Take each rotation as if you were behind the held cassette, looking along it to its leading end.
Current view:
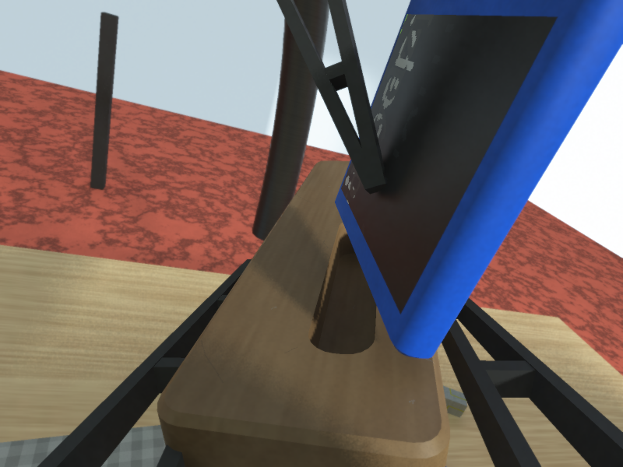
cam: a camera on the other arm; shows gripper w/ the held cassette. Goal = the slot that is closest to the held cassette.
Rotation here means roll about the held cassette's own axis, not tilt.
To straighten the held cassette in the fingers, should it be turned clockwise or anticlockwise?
clockwise
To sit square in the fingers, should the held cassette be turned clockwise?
yes
